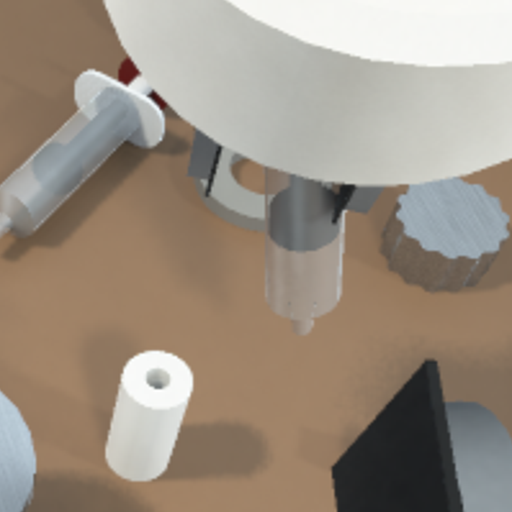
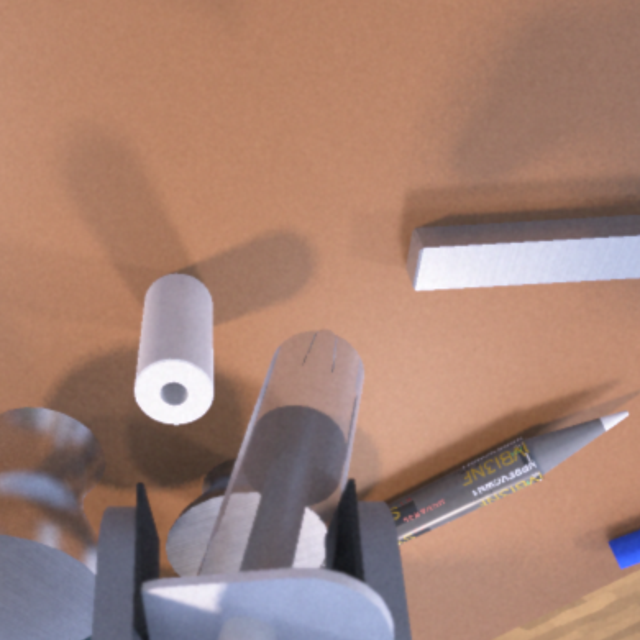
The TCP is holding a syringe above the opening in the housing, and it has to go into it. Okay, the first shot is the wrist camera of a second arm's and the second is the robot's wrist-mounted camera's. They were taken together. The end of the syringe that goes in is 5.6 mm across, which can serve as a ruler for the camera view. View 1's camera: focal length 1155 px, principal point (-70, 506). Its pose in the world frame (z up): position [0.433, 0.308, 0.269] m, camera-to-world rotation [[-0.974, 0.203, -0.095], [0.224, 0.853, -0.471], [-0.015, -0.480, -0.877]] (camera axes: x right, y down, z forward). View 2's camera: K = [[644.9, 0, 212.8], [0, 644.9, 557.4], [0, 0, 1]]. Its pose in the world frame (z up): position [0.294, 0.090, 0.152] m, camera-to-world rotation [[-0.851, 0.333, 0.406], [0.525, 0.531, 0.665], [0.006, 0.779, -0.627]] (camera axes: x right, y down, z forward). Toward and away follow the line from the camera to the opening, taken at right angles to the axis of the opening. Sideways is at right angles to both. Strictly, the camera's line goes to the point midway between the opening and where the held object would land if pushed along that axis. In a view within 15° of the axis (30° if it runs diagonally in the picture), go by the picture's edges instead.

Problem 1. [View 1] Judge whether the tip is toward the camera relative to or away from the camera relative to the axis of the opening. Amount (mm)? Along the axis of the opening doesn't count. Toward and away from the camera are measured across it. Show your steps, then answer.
View 1: tip at (301, 328), opening at (158, 378)
View 2: tip at (324, 340), opening at (174, 394)
Let g be the gap along the axis, d the offset away from view 1's camera, and s the offset to the right in view 1
s ≈ 28.2 mm
In view 1 it looks 19.8 mm out along the axis: 0.59 g + 0.8 d - 0.07 s = 19.8
In view 2 it looks -11.7 mm out along the axis: 0.6 g - 0.8 d - 0.02 s = -11.7
Solving: g = 8.9 mm, d = 20.6 mm
So: Away, 20.6 mm
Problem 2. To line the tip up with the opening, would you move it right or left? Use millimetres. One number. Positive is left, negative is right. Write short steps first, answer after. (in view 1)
Tip at (301, 328), opening at (158, 378)
Gap along the axis ≈ 8.7 mm
Pushed straight in, it lands at (292, 350)
Its miss has a component of 117.0 px right
Scale that way ≈ 4.15 px/mm
Offset = 117.0 / 4.15 = 28.2 mm
So: +28.2
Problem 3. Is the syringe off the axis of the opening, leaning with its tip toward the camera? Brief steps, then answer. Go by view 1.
If it were straight, the syringe would be seen about 41° from end-on
It's seen about 43° from end-on
Its rear end leans 43 - 41 = 2° away from the camera, so its tip points toward the camera
So: Yes
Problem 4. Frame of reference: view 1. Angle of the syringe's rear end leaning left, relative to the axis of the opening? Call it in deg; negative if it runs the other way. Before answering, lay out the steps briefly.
Tip at (301, 328)
30 mm back along its center line: (304, 234)
If it were straight, that would be at (338, 244)
The difference has a component of 35.4 px left
At about 4.7 px/mm, that's 35.4 / 4.7 = 7.5 mm
Its rear end leans asin(7.5 / 30) = 14° that way, so its tip points right
So: +14
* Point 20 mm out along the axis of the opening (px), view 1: (171, 328)
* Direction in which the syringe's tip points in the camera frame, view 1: [0.24, 0.57, 0.79]
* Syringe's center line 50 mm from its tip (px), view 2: (277, 525)
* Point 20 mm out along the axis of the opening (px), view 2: (170, 456)
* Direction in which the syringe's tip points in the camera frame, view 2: [0.24, -0.73, 0.64]
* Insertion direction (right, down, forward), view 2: [-0.01, -0.78, 0.63]
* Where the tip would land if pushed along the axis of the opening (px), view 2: (319, 315)
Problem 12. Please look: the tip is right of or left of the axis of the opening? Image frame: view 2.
Right
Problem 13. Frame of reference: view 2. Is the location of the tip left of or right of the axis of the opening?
Right
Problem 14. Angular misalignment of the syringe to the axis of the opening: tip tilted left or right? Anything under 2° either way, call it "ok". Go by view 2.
Right
